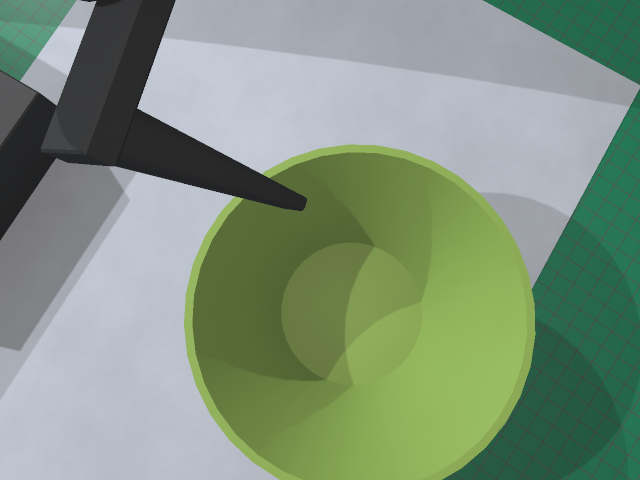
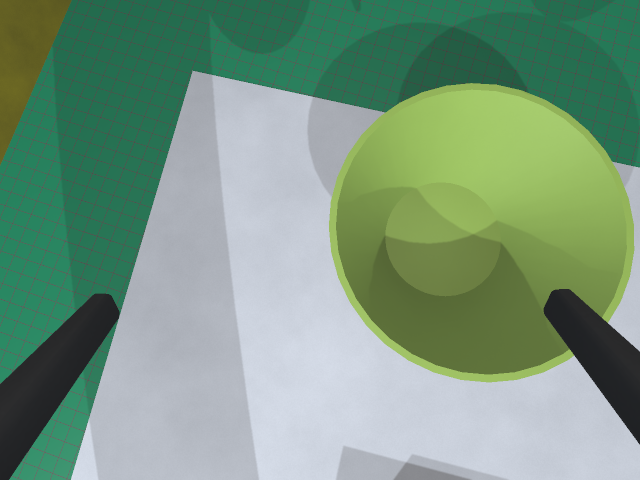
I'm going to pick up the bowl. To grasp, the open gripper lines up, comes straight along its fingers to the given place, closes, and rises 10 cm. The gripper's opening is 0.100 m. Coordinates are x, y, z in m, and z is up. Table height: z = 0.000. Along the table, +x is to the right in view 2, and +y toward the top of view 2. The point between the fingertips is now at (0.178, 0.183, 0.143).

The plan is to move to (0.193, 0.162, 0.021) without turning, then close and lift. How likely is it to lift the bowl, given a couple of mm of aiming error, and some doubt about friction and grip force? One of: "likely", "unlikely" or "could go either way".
unlikely

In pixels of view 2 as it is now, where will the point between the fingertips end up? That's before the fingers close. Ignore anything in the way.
(353, 324)

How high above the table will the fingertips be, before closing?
0.021 m

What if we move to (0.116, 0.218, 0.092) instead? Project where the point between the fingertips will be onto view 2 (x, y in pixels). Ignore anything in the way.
(172, 203)
